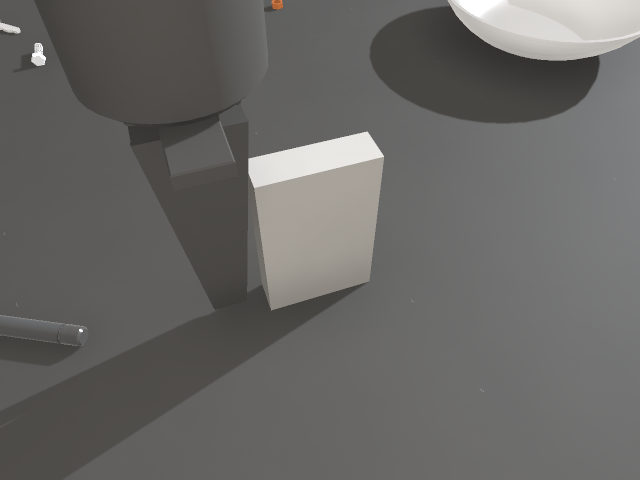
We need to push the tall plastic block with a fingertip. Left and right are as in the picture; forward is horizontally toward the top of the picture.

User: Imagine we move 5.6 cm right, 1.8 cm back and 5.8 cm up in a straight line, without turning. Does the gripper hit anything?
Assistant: Yes
